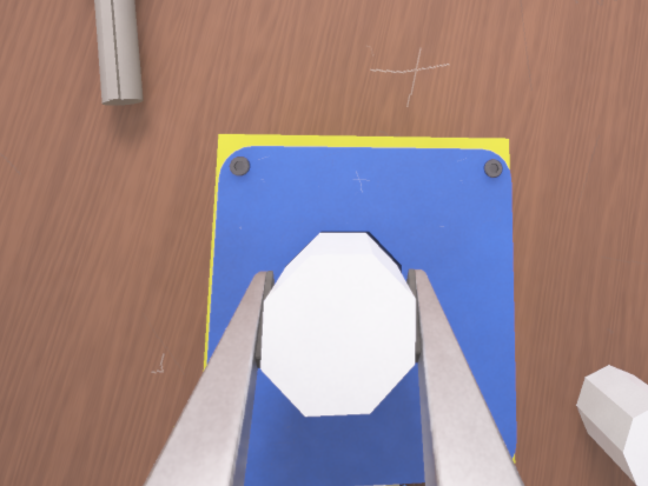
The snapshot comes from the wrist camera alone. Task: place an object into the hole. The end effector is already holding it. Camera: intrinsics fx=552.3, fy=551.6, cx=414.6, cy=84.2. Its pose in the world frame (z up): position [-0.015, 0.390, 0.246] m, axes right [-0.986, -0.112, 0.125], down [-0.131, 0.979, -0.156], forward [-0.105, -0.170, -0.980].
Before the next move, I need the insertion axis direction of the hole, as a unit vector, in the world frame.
[0.00, 0.00, -1.00]
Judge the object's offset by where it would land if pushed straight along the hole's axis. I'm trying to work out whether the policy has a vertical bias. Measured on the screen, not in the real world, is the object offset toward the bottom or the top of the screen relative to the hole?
Top
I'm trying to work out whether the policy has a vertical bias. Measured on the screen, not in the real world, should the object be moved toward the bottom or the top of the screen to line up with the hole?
Bottom
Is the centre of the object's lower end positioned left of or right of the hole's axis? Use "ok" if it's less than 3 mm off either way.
ok
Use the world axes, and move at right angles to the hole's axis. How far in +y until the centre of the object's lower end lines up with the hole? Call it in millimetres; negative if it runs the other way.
+0.6
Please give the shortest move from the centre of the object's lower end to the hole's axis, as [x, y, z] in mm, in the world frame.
[-0.6, 0.6, 0.0]
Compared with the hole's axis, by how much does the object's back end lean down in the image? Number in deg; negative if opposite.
0
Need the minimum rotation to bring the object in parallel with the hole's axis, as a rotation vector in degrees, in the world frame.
[0, 0, 0]
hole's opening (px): (343, 290)
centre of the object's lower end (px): (341, 289)
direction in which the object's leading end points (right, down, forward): [-0.12, 0.16, 0.98]
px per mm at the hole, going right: 3.8
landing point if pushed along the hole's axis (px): (341, 288)
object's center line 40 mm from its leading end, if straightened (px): (340, 332)
